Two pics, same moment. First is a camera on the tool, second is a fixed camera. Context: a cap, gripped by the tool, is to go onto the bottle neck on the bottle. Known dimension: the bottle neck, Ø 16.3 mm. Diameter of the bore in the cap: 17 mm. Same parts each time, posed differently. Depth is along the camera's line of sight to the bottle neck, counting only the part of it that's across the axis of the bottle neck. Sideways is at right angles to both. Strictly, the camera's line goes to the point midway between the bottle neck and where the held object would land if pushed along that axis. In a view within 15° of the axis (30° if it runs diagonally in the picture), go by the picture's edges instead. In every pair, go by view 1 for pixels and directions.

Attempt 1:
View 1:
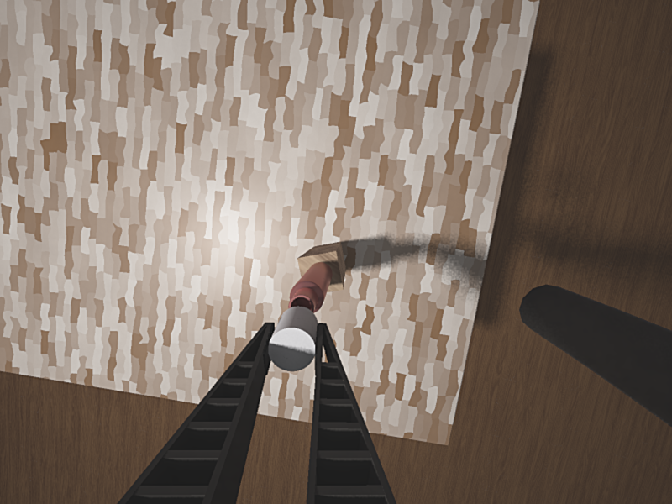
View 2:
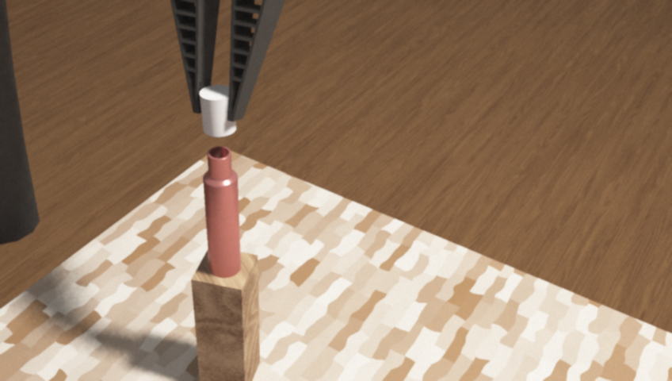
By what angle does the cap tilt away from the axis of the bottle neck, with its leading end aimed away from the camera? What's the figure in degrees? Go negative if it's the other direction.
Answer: -0.5
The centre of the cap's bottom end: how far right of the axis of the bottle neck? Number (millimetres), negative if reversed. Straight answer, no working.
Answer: 3.5
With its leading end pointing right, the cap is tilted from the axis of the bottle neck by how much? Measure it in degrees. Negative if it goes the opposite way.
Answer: -5.2
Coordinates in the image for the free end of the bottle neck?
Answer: x=301, y=307
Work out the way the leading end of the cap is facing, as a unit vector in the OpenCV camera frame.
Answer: [-0.02, -0.17, 0.99]
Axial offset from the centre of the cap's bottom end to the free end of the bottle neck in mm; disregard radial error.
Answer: 15.7 mm

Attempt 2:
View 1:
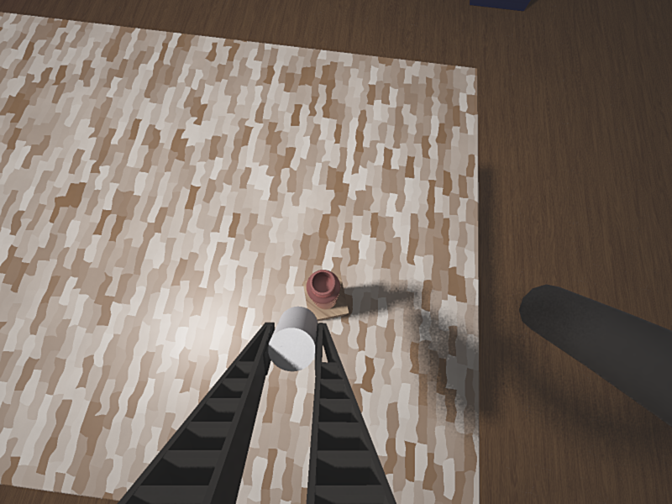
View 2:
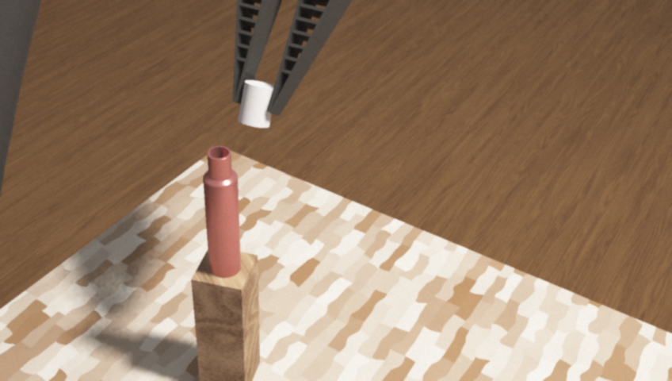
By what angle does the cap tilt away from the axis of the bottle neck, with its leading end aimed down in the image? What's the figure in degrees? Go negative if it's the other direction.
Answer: -24.0
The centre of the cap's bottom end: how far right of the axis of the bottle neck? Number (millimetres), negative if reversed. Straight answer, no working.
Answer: -12.6
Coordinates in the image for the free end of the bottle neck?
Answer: x=322, y=282
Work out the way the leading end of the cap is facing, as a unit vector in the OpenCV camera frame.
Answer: [-0.02, -0.17, 0.99]
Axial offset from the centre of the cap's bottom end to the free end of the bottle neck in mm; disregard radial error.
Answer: 12.6 mm

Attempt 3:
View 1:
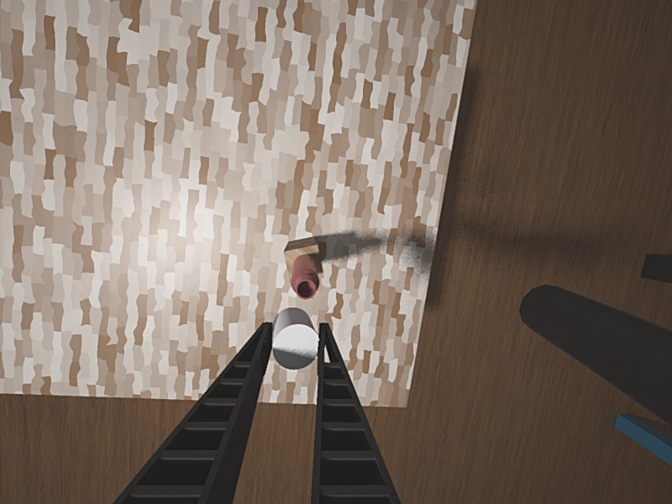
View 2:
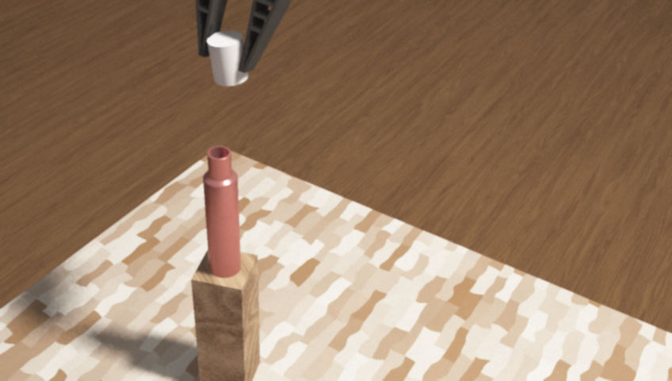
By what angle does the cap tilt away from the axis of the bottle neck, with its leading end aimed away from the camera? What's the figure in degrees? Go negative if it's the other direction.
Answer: 2.2
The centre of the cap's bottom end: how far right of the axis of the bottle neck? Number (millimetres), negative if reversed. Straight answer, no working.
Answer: -8.8
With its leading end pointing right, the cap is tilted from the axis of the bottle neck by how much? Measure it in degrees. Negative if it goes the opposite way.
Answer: -6.4
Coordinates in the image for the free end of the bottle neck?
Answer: x=305, y=289
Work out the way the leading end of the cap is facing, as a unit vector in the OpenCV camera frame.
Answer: [-0.24, -0.09, 0.97]
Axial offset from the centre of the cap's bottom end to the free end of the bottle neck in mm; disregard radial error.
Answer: 58.0 mm

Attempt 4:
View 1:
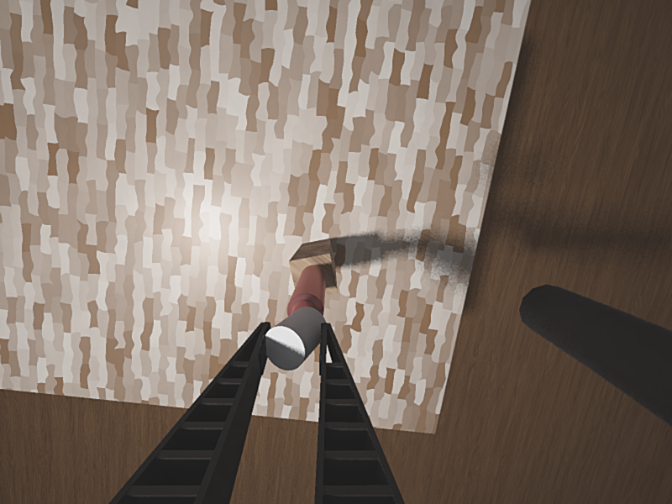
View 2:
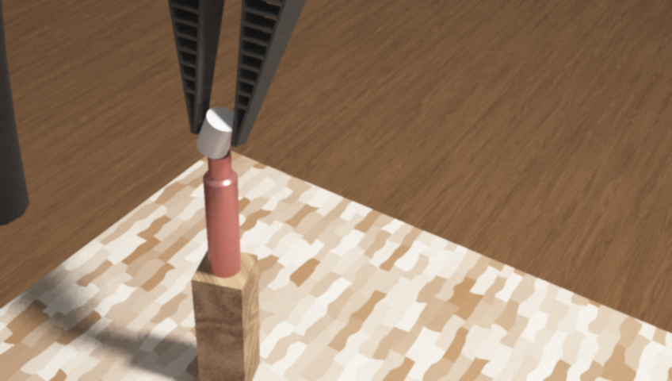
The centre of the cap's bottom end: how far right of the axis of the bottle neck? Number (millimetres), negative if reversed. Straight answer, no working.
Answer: 4.1
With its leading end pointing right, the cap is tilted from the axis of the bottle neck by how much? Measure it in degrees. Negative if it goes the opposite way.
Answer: 20.8
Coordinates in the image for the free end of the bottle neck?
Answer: x=302, y=324
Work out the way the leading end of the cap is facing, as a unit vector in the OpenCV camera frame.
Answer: [0.34, -0.15, 0.93]
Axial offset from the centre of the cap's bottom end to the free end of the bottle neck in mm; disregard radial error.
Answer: 4.0 mm

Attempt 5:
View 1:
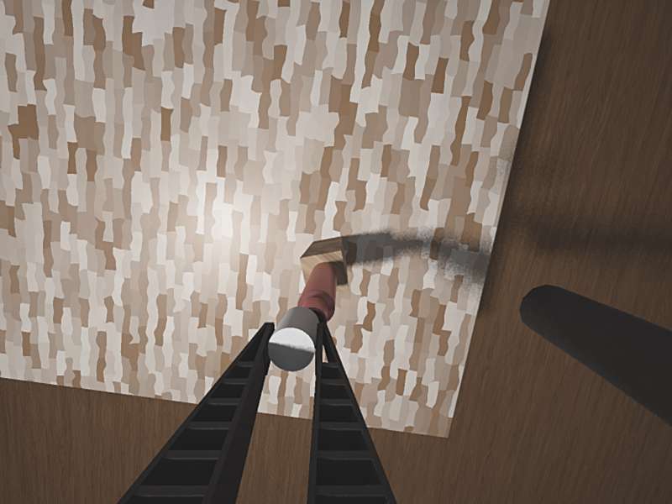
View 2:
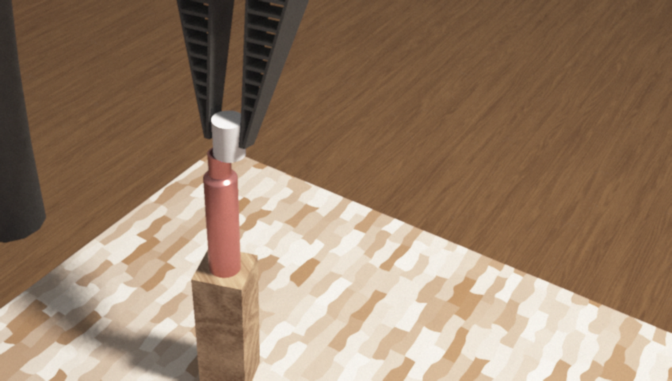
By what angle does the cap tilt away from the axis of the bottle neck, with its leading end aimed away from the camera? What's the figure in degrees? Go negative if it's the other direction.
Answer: 0.0
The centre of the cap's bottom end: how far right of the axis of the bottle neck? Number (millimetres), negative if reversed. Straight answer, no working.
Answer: -6.2
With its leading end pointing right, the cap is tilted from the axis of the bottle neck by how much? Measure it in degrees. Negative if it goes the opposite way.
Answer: 0.0
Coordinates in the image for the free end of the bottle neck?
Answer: x=312, y=321
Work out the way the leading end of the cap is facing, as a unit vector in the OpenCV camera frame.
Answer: [0.02, -0.17, 0.99]
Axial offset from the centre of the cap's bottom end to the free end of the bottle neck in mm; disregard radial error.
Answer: 0.2 mm
